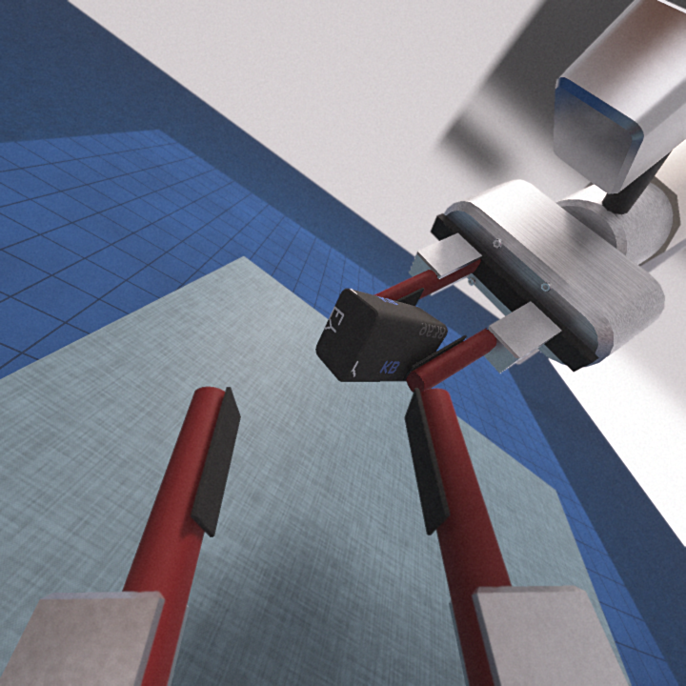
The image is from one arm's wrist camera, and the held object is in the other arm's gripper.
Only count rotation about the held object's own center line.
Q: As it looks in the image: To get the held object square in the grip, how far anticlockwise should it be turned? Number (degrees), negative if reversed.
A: -16.5
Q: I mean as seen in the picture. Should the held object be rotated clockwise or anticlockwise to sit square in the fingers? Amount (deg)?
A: clockwise, 16.5°
